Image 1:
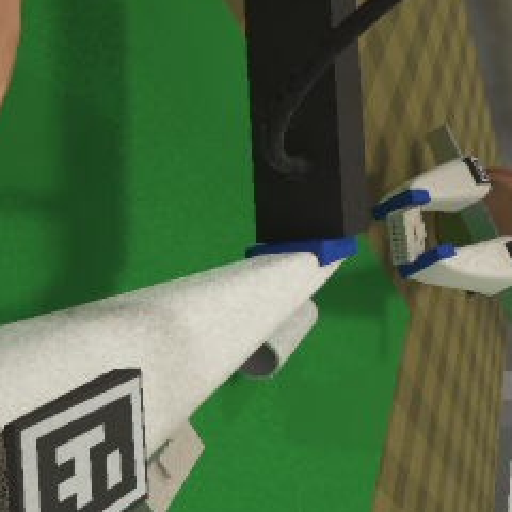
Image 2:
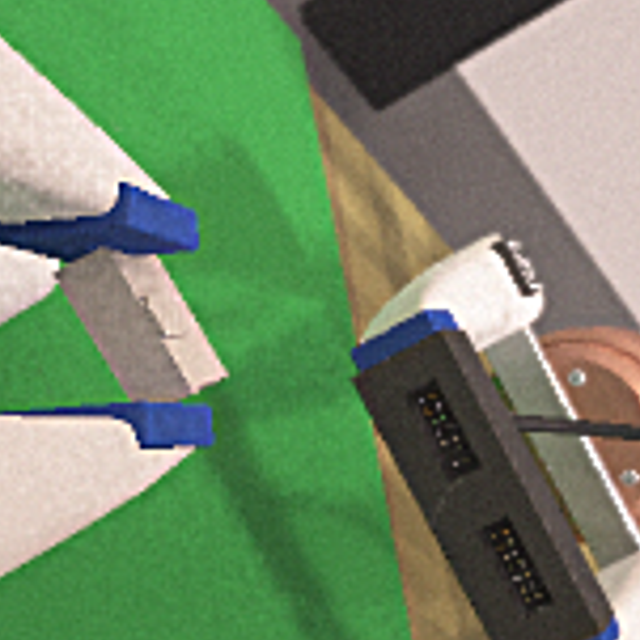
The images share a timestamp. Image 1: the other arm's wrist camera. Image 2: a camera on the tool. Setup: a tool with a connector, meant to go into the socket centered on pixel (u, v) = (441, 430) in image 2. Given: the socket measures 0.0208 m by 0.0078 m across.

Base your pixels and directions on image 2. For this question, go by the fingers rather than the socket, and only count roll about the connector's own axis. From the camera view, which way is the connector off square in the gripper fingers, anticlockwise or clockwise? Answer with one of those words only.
anticlockwise
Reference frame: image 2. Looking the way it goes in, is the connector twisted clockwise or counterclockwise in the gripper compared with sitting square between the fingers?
It's twisted counterclockwise in the gripper.
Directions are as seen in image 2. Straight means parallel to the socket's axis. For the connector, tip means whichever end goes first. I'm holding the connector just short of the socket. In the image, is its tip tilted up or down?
Up
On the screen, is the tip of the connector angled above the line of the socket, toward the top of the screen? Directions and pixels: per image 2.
Yes
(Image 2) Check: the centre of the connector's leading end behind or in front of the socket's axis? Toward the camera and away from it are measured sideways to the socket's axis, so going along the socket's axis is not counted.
behind
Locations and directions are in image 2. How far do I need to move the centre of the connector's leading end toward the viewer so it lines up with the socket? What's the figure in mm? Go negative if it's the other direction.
+17
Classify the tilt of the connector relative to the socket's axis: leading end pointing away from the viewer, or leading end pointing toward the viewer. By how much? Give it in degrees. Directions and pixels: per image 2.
away, 6.7 degrees
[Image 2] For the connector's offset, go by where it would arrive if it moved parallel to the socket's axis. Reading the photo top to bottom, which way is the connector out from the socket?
Toward the top
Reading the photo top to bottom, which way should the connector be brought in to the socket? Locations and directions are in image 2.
Toward the bottom
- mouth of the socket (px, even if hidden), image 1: (330, 167)
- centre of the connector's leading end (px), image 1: (398, 239)
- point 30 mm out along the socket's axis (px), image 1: (374, 168)
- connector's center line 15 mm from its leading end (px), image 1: (413, 230)
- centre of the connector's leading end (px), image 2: (169, 325)
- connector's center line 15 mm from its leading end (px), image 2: (124, 333)
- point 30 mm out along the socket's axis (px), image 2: (392, 444)
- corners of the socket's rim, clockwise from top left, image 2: (401, 394), (434, 376), (482, 466), (449, 483)
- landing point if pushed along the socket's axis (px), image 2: (346, 328)
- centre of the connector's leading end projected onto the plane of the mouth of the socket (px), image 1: (309, 268)
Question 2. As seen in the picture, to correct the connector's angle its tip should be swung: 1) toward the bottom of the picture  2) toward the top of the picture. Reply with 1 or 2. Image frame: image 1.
2
